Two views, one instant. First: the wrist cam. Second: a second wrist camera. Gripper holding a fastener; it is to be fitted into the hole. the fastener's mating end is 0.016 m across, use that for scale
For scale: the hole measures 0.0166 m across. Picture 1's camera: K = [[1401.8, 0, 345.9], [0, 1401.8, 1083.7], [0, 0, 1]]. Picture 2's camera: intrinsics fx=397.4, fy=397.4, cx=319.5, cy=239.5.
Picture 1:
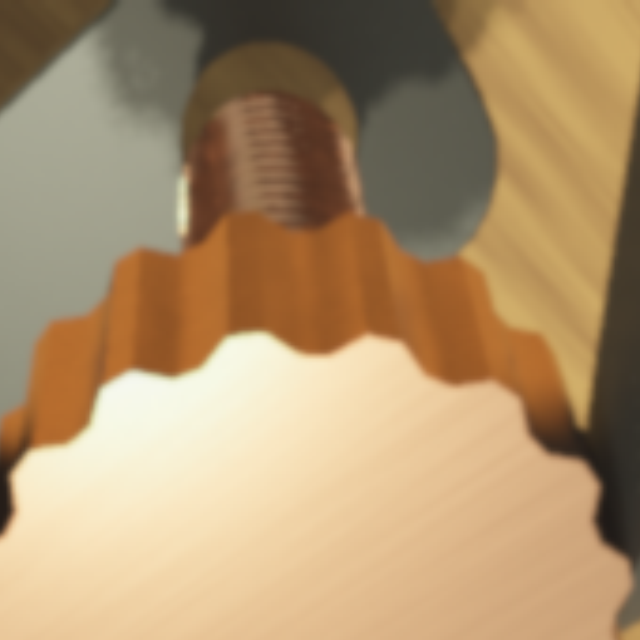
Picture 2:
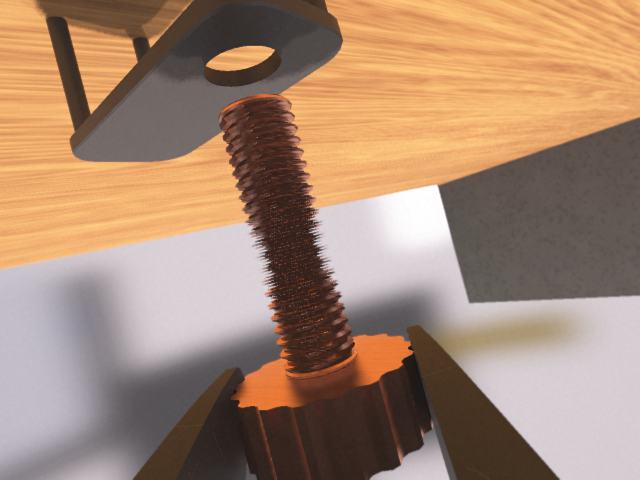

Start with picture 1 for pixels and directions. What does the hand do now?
It's lined up and straight, so guide it straight in.
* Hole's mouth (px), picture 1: (269, 149)
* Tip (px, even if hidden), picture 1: (271, 189)
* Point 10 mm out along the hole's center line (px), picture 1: (272, 193)
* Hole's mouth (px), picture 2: (243, 68)
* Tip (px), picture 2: (254, 109)
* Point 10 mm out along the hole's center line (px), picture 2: (255, 113)
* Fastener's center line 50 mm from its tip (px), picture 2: (315, 340)
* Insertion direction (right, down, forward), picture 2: [-0.26, -0.97, 0.01]
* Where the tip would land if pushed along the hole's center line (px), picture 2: (243, 67)
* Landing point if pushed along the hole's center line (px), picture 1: (269, 148)
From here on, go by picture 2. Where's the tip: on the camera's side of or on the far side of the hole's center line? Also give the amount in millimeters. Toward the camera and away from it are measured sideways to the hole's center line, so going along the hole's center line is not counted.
0.0 mm
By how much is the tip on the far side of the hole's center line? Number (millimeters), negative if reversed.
0.0
